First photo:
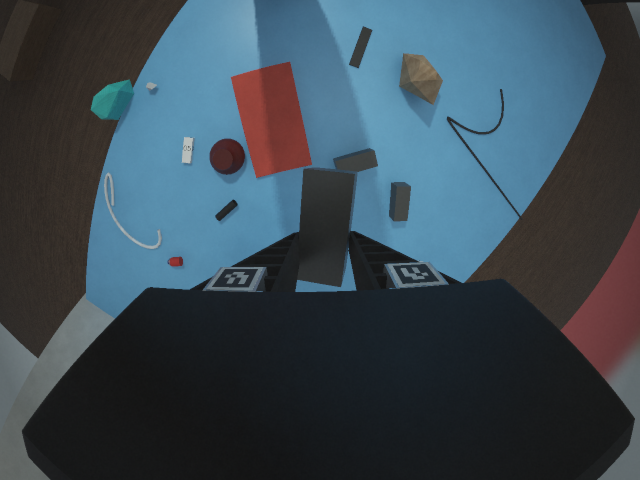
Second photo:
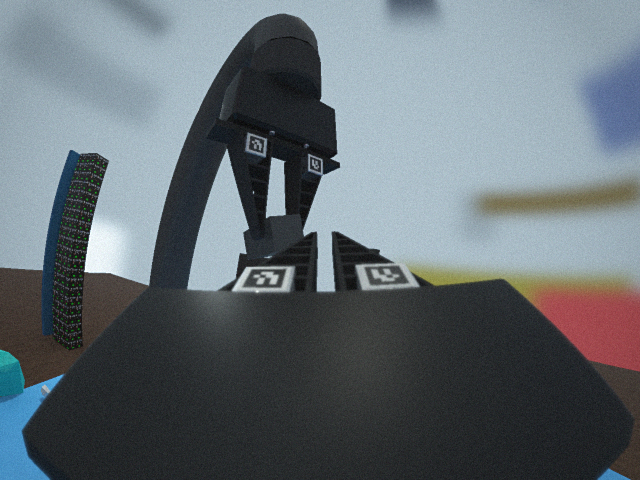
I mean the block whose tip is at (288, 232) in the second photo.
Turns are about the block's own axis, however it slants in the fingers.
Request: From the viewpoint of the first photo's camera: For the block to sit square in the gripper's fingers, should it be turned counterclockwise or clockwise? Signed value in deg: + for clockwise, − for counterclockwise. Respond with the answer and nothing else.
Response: -11.1
